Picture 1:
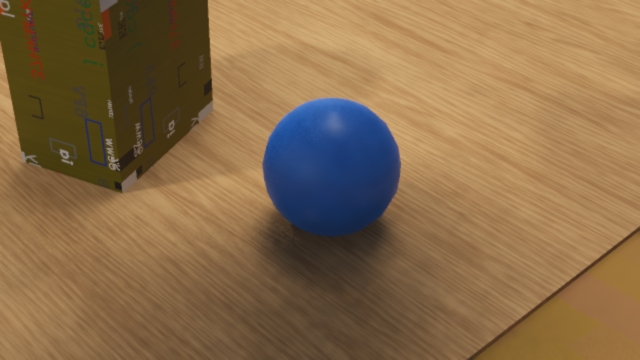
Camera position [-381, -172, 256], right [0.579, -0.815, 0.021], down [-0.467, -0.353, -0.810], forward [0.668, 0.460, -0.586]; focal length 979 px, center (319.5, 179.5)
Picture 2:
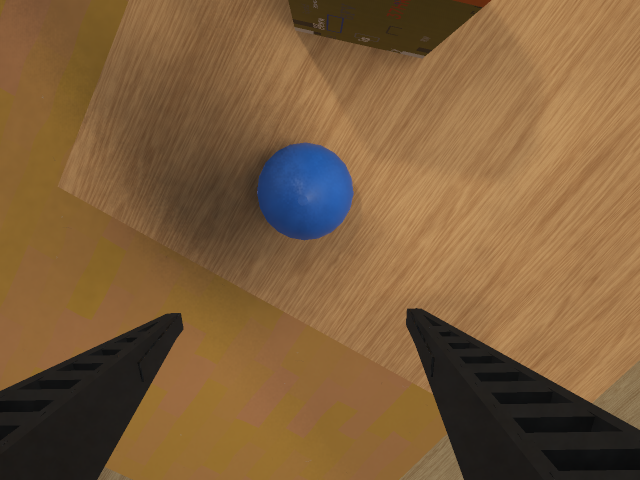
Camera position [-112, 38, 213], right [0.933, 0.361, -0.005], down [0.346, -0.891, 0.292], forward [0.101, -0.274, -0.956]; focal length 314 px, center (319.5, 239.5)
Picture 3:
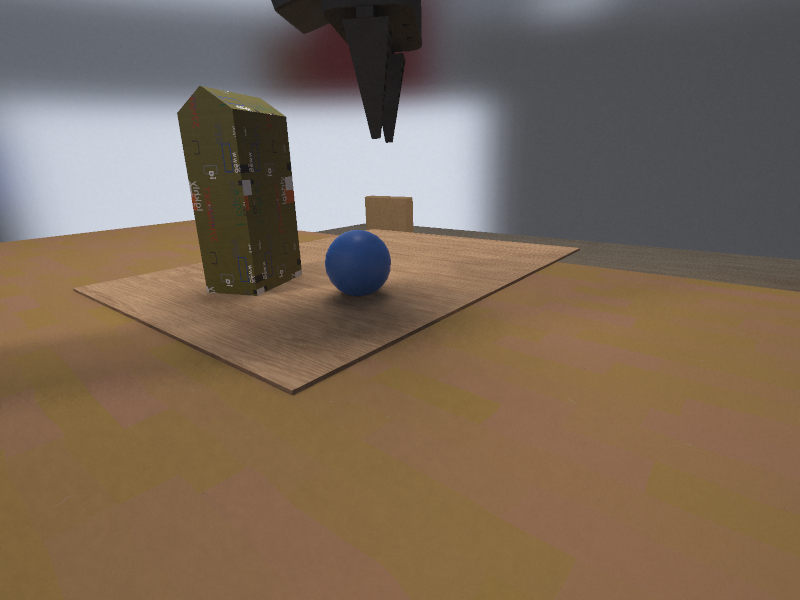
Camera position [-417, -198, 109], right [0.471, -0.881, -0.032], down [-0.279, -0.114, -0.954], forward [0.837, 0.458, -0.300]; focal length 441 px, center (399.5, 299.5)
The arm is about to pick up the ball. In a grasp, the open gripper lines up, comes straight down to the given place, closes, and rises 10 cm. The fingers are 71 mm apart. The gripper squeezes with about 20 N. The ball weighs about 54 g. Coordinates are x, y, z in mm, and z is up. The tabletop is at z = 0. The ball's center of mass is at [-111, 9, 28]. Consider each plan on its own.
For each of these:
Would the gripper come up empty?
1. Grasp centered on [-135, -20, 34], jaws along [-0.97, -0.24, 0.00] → Yes.
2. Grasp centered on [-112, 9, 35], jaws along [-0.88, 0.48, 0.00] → No.
